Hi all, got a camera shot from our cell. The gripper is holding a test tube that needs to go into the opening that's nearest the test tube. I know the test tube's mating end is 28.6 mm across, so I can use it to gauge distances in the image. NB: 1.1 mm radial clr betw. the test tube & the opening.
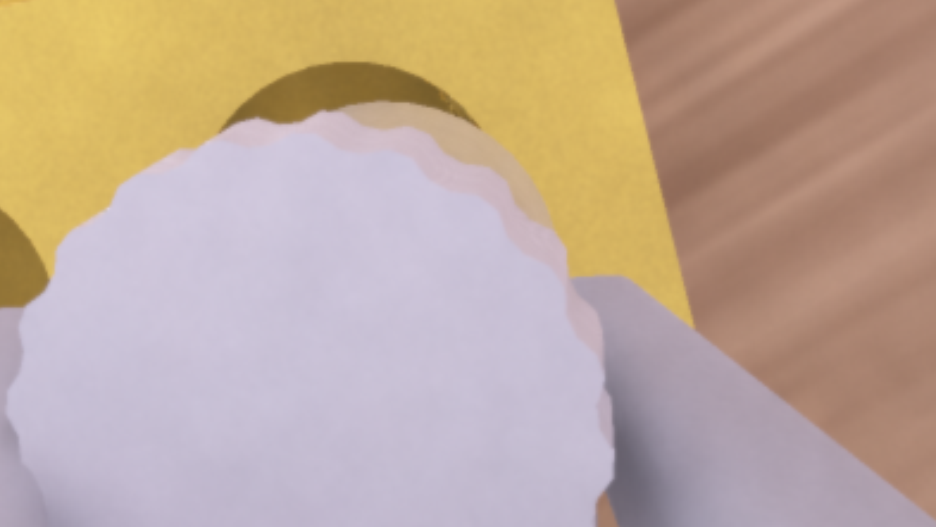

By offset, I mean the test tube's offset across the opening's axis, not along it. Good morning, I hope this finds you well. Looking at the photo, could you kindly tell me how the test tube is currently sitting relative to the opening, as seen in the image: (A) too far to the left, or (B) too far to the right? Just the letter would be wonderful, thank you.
B
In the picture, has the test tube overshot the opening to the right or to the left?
It has overshot to the right.
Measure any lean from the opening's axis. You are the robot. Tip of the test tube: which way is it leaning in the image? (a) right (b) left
a
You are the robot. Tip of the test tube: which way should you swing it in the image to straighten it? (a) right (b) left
b
